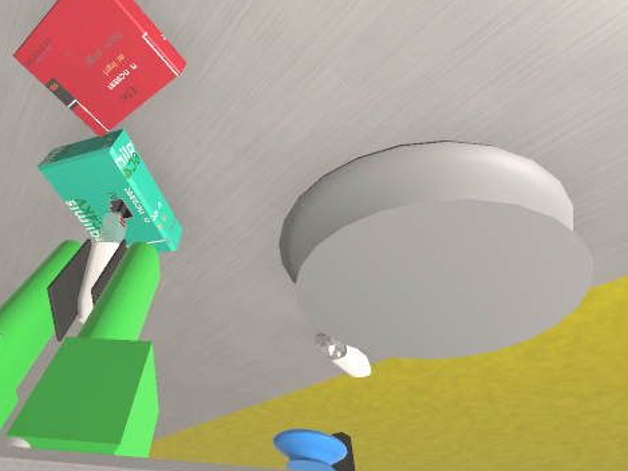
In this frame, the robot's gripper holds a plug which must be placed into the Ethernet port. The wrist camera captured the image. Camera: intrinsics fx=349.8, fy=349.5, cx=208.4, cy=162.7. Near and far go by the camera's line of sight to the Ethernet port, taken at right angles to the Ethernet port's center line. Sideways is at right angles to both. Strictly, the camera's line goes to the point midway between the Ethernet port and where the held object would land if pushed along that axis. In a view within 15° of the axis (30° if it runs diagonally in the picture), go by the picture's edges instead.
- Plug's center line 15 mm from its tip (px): (110, 248)
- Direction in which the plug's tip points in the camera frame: [0.03, -0.79, 0.62]
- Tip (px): (116, 218)
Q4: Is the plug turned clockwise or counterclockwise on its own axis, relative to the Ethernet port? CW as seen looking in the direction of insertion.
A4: Clockwise
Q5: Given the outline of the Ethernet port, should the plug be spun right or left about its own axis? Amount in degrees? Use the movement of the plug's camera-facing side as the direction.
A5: 18.8 degrees left
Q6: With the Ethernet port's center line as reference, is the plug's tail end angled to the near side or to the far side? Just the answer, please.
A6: Far side
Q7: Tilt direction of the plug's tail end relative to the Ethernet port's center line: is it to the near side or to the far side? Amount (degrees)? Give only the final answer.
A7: 10.8 degrees to the far side
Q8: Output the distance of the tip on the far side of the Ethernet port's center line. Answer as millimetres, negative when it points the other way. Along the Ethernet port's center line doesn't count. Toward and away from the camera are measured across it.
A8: 0.0
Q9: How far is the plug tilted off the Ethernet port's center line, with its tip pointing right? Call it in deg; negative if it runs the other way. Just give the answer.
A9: -13.2
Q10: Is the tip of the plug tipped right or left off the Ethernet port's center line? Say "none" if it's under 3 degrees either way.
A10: Left
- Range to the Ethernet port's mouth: 17.2 cm
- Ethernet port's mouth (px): (121, 209)
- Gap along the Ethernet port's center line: 6.2 mm
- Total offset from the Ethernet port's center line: 0.1 mm
